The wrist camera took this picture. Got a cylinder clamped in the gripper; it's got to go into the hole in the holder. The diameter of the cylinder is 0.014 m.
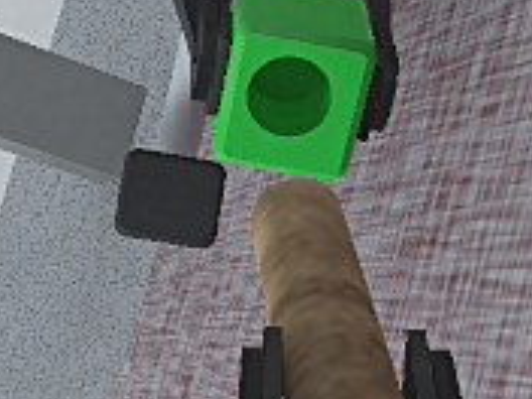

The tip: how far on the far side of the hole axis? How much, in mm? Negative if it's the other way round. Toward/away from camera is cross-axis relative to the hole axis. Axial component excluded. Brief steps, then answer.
Tip at [295, 213], hole at [289, 97]
Gap along the axis ≈ 28.0 mm
Pushed straight in, it lands at [290, 137]
Its miss has a component of 40.0 px further from the camera
Scale that way ≈ 5.5 px/mm
Offset = 40.0 / 5.5 = 7.3 mm
Answer: +7.3

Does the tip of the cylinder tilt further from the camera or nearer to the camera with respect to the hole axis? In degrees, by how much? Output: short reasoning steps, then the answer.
If it were straight, the cylinder would be seen about 28° from end-on
It's seen about 29° from end-on
Its tail end leans 29 - 28 = 1° further from the camera, so its tip points nearer to the camera
Answer: Nearer, 1°

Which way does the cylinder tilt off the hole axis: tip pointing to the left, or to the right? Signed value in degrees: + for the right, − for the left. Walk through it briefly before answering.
Tip at [295, 213]
30 mm back along its center line: [322, 320]
If it were straight, that would be at [301, 319]
The difference has a component of 21.1 px to the right
At about 7.64 px/mm, that's 21.1 / 7.64 = 2.8 mm
Its tail end leans asin(2.8 / 30) = 5° that way, so its tip points to the left
Answer: -5

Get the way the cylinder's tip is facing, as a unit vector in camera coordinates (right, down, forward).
[-0.10, -0.51, 0.86]

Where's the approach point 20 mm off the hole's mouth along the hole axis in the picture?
[292, 147]

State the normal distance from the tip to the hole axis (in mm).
7.3 mm
